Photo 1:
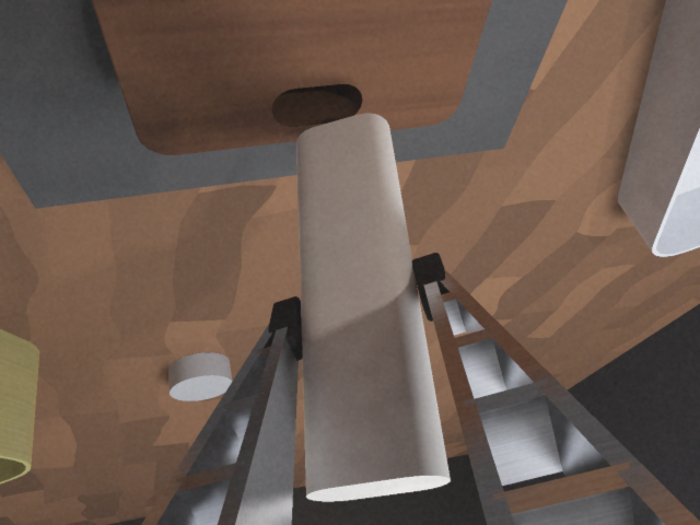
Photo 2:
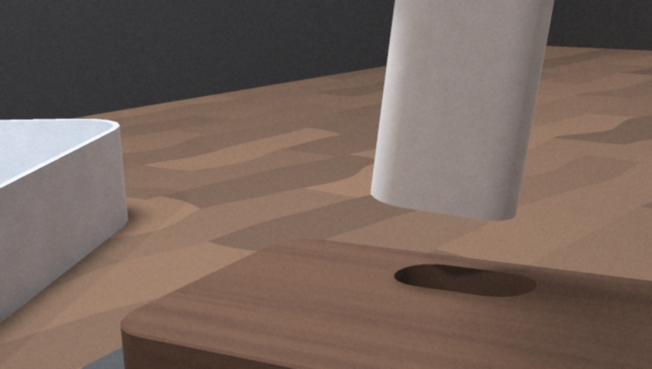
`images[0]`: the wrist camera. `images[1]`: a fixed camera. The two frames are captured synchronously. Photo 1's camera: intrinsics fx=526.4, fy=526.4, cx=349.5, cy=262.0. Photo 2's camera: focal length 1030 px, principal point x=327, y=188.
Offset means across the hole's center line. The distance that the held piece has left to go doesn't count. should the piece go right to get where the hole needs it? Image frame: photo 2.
yes

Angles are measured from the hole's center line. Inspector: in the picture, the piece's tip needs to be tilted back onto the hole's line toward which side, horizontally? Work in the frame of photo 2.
Right

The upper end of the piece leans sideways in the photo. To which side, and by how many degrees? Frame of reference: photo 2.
Right, 9.1°

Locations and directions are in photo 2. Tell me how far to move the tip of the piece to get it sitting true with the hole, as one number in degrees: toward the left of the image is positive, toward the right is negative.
-9.1°

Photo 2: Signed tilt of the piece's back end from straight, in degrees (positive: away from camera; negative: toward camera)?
-3.7°

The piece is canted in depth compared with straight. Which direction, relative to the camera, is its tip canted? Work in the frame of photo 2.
Away from the camera

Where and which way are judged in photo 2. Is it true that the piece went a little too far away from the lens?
Yes

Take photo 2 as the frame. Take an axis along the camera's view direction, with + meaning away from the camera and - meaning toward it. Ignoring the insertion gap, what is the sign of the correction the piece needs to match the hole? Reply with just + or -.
-

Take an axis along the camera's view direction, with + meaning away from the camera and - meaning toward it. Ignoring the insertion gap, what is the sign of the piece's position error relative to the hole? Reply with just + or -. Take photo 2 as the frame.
+
